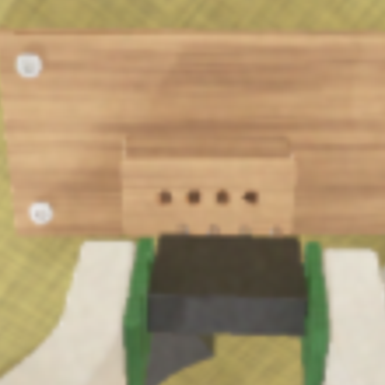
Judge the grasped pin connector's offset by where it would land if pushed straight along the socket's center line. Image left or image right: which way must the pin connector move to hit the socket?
Image left
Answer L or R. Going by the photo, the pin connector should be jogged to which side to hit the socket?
L
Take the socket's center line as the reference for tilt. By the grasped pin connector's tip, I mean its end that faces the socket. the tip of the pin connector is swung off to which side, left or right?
right
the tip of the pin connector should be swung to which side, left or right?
left
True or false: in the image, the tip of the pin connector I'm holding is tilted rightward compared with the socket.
True
